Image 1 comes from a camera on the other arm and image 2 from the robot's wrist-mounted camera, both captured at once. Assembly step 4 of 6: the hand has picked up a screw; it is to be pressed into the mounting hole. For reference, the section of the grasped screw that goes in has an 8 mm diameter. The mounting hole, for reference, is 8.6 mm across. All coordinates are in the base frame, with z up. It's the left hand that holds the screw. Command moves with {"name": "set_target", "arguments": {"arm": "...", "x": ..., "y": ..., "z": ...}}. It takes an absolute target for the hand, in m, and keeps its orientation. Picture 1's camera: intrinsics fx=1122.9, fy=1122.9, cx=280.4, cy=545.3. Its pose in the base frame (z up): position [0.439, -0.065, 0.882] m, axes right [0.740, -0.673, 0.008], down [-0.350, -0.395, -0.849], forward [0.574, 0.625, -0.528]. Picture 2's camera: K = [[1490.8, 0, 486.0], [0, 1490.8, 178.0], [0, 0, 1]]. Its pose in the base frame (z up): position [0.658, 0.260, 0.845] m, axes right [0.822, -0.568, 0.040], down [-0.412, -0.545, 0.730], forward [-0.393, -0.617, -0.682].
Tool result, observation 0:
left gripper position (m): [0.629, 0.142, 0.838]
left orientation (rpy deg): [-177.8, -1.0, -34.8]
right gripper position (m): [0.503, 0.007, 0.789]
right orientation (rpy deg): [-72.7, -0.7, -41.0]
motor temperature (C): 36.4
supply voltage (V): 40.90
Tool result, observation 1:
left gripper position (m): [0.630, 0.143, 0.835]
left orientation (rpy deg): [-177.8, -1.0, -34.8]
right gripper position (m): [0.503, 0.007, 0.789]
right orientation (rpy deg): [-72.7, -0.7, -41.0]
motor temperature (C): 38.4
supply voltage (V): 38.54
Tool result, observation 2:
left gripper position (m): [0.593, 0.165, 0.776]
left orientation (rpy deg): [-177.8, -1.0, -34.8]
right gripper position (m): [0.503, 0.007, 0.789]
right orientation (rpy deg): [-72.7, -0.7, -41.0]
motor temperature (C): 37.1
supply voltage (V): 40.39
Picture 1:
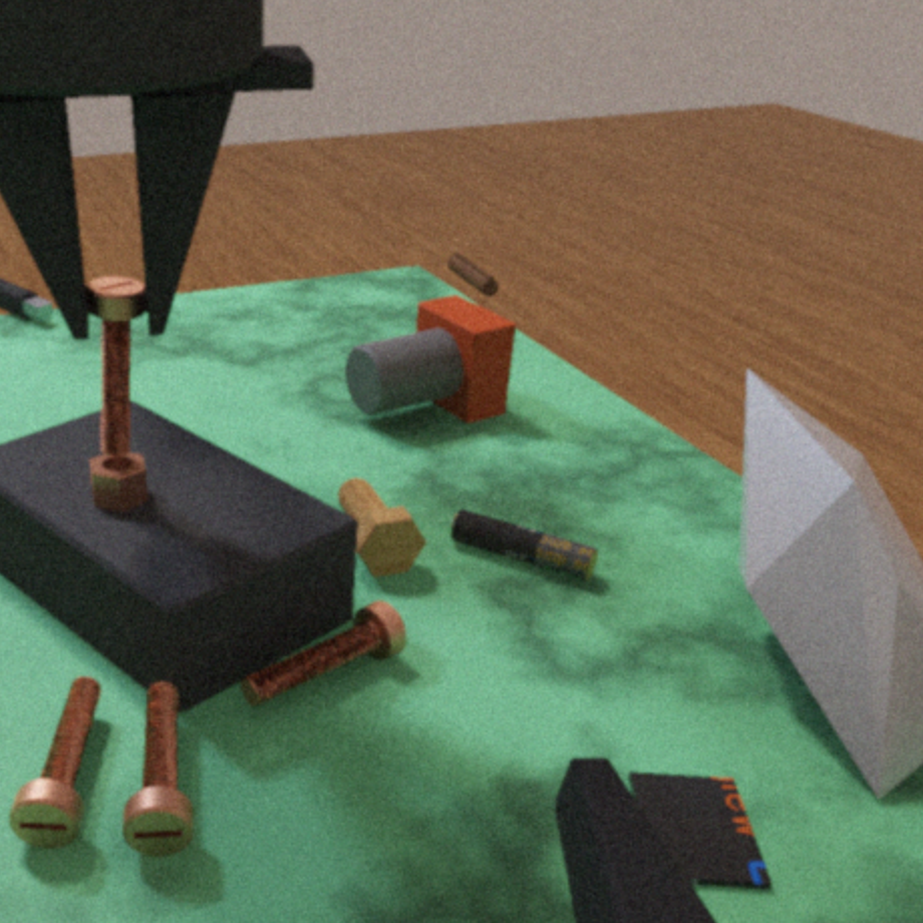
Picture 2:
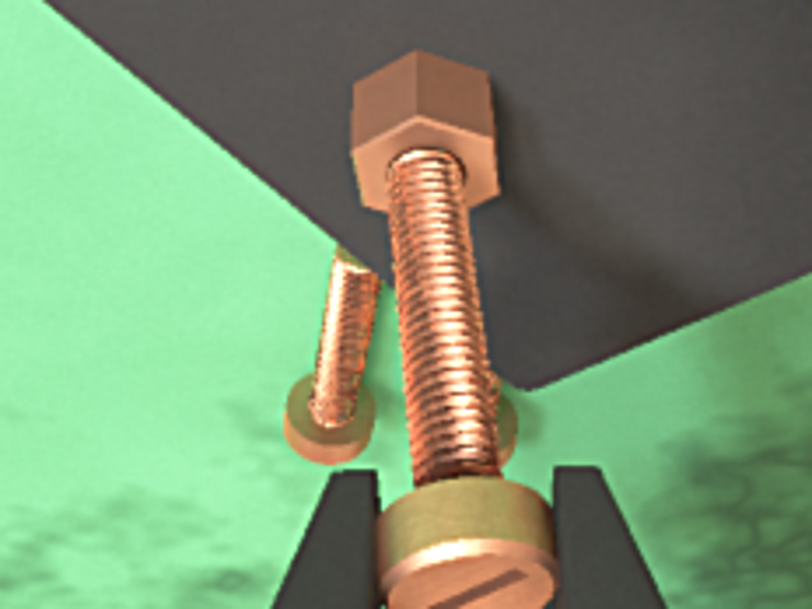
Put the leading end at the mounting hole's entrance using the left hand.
{"name": "set_target", "arguments": {"arm": "left", "x": 0.592, "y": 0.163, "z": 0.774}}
